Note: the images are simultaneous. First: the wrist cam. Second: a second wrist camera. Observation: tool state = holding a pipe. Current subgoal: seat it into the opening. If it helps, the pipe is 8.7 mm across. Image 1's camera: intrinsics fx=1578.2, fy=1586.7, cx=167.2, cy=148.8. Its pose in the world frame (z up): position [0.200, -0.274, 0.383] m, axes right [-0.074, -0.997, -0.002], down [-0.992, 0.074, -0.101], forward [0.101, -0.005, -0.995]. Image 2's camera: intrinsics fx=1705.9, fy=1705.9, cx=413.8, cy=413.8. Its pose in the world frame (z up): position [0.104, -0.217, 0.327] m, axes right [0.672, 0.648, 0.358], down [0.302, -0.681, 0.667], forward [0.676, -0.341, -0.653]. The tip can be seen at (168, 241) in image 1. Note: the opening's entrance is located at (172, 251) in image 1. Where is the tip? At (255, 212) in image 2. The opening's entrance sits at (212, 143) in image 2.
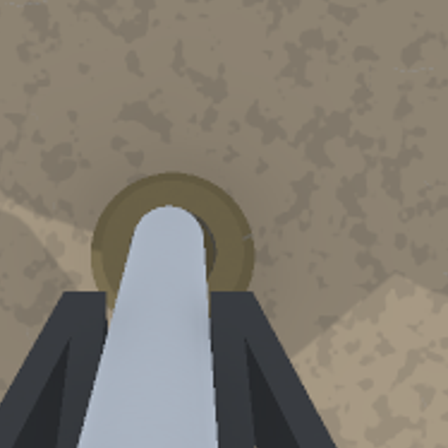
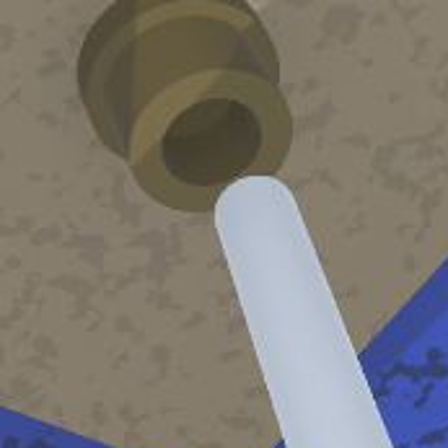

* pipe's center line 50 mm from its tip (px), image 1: (161, 316)
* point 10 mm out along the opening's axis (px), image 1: (172, 249)
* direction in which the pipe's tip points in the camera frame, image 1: [0.01, -0.08, 1.00]
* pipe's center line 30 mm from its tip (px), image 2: (312, 373)
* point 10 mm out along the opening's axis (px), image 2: (238, 196)
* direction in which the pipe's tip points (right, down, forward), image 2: [-0.25, -0.59, 0.77]
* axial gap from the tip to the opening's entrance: 12.9 mm
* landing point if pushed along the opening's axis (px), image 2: (220, 143)
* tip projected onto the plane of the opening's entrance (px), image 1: (168, 245)
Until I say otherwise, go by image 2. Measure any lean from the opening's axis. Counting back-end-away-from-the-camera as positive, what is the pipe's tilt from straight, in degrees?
-10 degrees
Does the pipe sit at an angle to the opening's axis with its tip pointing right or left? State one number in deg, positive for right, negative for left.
+4
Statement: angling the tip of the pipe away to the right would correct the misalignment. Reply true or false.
false
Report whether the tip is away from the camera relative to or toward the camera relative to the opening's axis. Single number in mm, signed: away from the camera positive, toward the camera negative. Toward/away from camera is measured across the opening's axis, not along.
+0.5
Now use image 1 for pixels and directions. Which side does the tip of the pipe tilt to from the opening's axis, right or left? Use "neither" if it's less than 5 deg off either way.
neither
